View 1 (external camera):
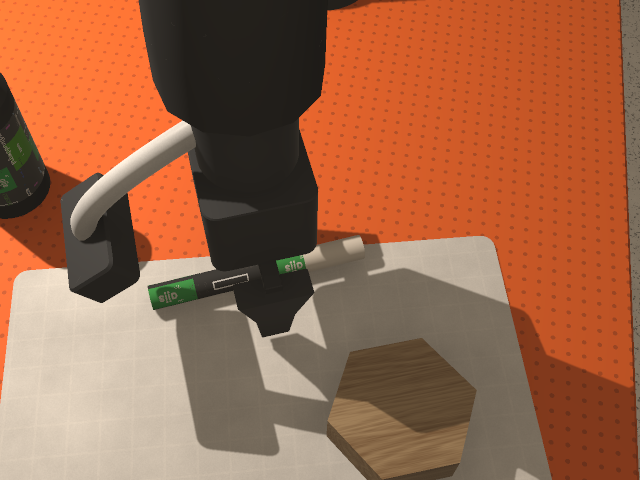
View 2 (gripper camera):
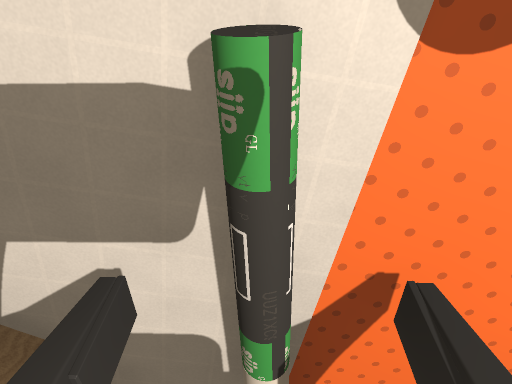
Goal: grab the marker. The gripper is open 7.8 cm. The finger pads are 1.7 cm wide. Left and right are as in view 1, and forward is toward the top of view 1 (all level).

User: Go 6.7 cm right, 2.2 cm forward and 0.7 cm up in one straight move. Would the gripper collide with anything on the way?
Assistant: No
